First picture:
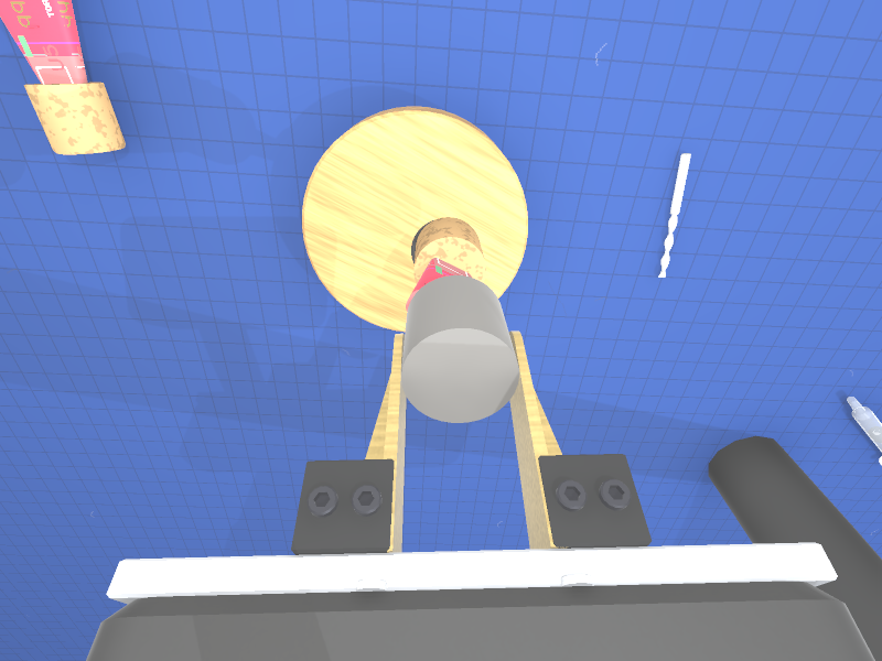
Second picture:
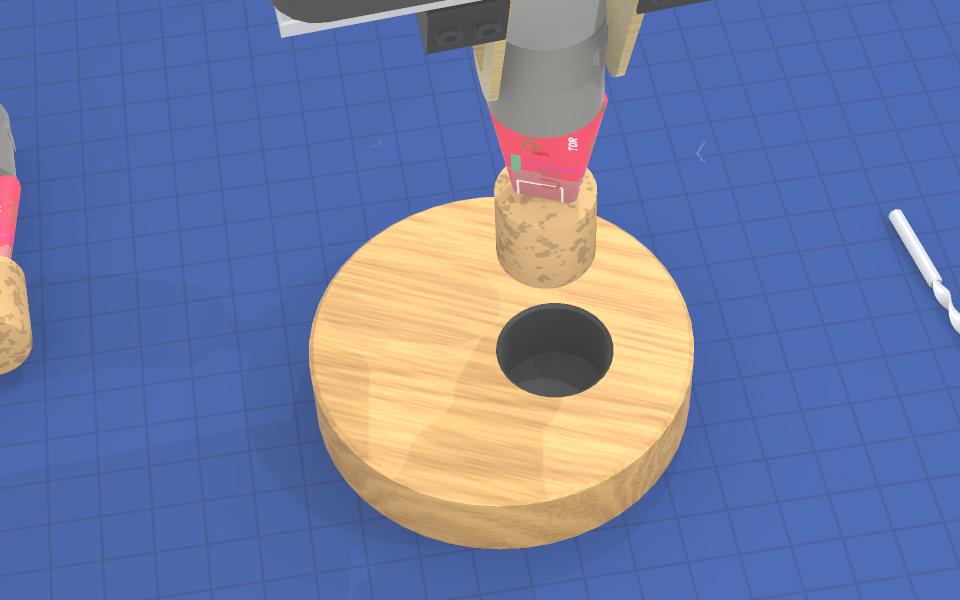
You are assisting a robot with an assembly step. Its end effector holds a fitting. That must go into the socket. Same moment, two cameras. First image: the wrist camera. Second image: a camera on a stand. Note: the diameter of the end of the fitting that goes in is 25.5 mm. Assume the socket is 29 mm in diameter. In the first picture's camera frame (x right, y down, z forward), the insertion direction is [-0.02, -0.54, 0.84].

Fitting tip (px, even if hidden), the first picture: (447, 248)
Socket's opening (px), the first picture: (444, 251)
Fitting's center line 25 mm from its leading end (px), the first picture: (450, 273)
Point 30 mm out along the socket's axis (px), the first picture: (446, 278)
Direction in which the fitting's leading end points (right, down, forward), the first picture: [-0.02, -0.54, 0.84]
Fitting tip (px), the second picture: (545, 251)
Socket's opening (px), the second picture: (554, 349)
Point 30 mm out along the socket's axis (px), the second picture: (554, 278)
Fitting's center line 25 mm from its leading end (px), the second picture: (545, 187)
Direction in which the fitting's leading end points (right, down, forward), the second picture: [0.03, 0.61, 0.79]
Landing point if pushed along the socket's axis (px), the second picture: (546, 315)
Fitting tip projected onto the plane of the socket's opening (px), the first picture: (445, 227)
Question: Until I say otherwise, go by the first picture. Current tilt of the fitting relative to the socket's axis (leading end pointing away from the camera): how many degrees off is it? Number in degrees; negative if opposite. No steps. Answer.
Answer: 0
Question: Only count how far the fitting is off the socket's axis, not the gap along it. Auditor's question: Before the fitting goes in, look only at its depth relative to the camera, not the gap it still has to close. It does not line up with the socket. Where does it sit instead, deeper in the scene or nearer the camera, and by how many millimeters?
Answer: Nearer the camera, 11 mm
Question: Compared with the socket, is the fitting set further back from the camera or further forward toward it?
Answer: Further forward
